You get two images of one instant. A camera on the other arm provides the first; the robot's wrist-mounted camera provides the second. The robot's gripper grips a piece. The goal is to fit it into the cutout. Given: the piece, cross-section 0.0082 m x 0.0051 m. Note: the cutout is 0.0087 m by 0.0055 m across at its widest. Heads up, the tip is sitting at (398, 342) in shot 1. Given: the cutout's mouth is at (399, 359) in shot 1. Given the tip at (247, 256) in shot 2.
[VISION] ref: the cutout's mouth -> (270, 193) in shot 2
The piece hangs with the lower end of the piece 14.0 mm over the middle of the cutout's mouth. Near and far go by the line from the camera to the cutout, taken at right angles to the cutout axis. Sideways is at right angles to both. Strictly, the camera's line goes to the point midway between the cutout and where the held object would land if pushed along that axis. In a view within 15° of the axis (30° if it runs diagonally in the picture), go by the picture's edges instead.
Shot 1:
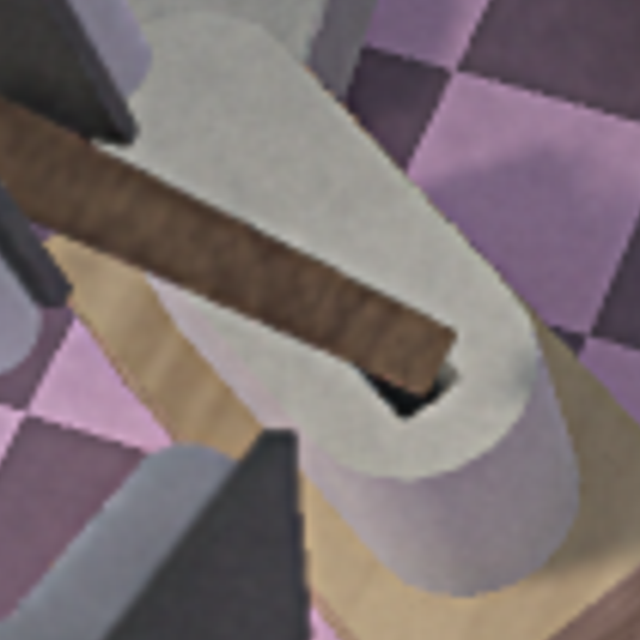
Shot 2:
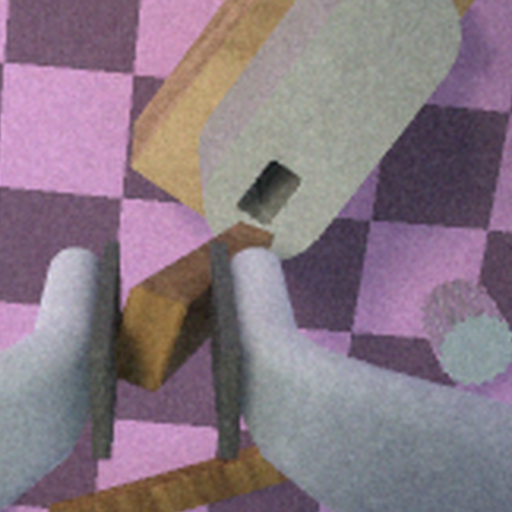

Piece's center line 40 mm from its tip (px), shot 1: (55, 177)
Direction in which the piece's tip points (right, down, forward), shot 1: [0.25, 0.28, 0.93]
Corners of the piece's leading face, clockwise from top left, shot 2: (239, 220), (275, 233), (254, 292), (218, 278)
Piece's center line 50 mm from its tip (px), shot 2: (155, 330)
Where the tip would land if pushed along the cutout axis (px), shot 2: (240, 219)
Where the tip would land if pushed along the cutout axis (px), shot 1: (432, 419)
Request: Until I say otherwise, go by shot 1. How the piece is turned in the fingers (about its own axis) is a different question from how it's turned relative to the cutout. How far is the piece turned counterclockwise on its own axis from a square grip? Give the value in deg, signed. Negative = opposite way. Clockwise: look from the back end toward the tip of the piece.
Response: -19
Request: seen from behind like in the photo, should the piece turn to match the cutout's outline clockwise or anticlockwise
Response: clockwise
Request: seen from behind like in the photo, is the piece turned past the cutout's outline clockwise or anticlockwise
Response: anticlockwise
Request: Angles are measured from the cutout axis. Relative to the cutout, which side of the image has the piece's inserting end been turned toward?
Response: Right
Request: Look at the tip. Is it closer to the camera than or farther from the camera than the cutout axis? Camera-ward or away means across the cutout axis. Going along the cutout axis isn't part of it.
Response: Closer
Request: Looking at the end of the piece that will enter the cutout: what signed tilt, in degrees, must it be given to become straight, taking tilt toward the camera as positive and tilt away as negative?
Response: 2°
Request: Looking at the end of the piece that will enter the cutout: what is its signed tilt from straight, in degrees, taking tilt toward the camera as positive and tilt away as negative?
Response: -2°
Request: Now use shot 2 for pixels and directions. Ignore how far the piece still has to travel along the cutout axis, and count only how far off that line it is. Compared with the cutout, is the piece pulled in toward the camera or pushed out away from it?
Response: Pushed out
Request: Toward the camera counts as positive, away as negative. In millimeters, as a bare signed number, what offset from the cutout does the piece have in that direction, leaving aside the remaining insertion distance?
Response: -2.8
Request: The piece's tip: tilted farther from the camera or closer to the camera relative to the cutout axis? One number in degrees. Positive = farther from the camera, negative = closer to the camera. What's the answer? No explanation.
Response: 17
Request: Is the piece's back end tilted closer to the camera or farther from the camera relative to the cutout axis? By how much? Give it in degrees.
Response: Closer, 17°
